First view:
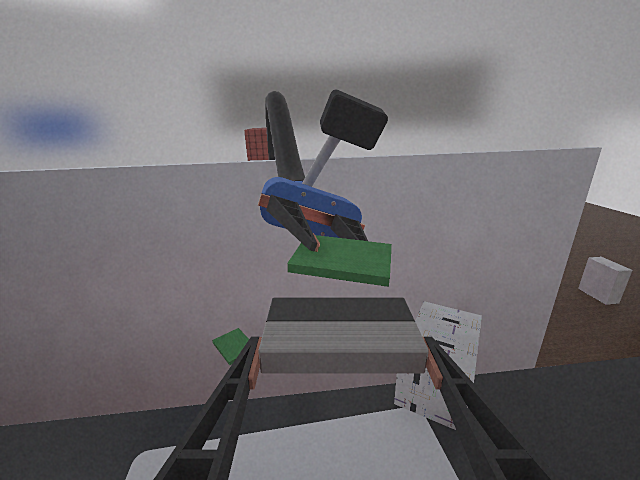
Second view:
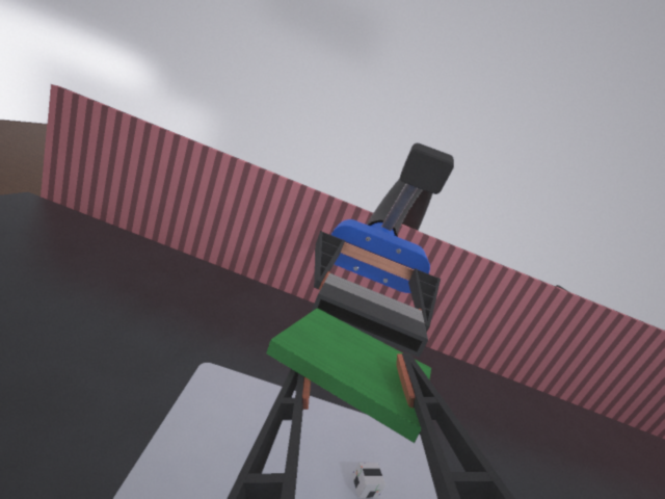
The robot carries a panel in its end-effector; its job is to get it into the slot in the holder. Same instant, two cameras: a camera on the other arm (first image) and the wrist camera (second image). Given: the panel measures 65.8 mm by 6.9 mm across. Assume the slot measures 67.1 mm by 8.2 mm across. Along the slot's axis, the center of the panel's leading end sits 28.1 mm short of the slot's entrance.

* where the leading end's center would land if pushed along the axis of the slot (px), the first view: (339, 299)

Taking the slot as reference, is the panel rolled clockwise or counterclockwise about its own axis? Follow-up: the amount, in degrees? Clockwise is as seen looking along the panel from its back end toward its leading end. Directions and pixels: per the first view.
counterclockwise, 1 deg
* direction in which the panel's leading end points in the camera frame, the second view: [0.36, -0.10, 0.93]
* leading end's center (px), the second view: (368, 341)
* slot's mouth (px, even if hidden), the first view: (338, 308)
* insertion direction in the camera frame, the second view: [0.17, -0.25, 0.95]

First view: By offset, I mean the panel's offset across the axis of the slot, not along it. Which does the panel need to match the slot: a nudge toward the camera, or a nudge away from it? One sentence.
It needs a nudge away from the camera.
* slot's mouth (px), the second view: (368, 325)
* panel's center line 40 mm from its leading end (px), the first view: (346, 247)
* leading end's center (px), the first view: (336, 274)
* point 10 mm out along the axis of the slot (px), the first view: (337, 298)

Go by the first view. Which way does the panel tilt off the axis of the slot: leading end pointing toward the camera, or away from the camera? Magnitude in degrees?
away, 2 deg

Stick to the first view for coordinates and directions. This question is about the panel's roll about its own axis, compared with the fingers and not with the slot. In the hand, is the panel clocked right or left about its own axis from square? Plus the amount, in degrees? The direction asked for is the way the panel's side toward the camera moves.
left, 21 deg

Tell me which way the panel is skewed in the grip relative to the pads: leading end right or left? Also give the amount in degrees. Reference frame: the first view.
left, 21 deg
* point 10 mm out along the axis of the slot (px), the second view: (367, 333)
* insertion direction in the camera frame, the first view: [0.00, 0.38, -0.93]

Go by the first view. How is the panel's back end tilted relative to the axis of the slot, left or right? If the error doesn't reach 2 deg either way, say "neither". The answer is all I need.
right
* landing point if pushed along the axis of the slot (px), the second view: (371, 317)
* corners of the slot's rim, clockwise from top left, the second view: (320, 298), (422, 341), (416, 352), (316, 310)
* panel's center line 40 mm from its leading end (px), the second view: (343, 378)
